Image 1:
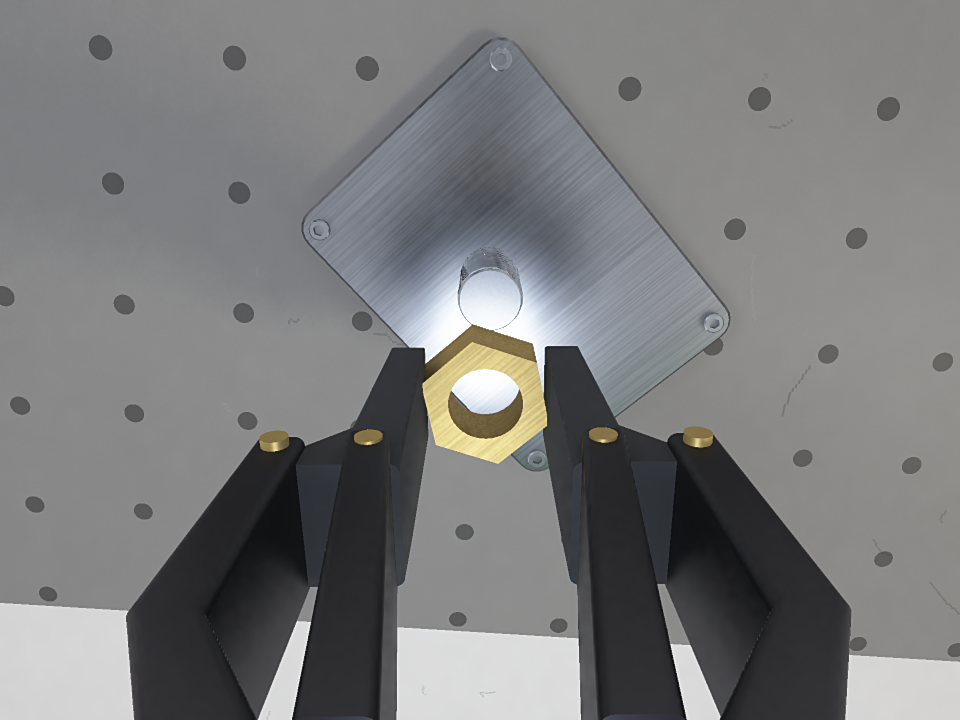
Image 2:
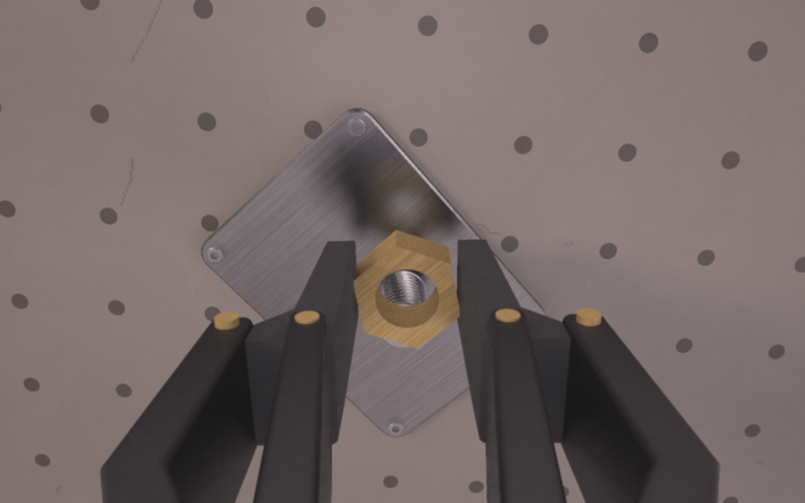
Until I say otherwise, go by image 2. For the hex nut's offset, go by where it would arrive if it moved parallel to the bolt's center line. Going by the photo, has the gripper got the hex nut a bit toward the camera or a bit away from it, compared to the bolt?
A bit toward the camera, 18 mm.
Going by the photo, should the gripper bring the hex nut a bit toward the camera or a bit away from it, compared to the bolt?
A bit away from the camera, 18 mm.
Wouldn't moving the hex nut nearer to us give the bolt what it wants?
No
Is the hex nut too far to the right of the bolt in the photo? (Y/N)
Y
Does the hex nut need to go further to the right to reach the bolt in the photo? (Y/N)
N
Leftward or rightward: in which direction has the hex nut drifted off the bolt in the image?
Rightward
